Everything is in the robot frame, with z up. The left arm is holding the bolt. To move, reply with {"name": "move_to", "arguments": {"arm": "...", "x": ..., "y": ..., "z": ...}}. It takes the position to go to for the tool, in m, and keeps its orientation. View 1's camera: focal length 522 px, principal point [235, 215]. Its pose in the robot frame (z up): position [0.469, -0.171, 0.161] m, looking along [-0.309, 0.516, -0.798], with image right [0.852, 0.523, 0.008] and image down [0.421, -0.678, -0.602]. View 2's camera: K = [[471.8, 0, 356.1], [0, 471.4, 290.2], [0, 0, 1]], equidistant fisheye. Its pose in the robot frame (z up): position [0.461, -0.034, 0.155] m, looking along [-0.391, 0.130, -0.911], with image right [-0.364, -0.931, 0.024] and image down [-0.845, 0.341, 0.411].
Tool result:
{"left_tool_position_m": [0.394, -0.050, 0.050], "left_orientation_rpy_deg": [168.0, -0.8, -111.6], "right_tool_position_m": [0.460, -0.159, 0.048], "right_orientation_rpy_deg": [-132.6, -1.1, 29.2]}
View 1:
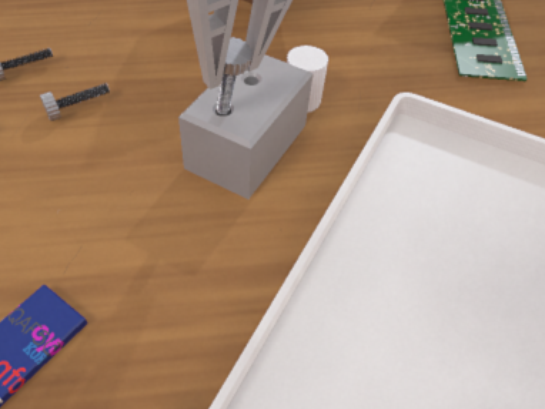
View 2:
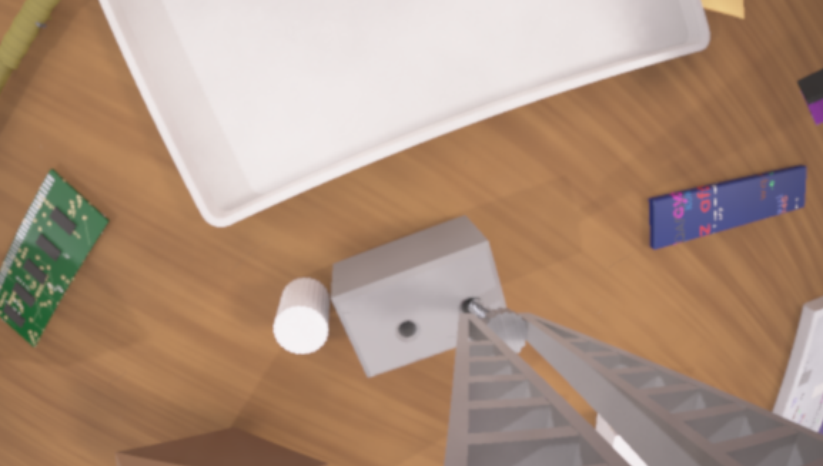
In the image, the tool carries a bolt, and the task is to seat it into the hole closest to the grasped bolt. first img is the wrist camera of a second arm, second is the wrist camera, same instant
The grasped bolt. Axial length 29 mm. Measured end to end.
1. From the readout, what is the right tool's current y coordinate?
-0.159 m
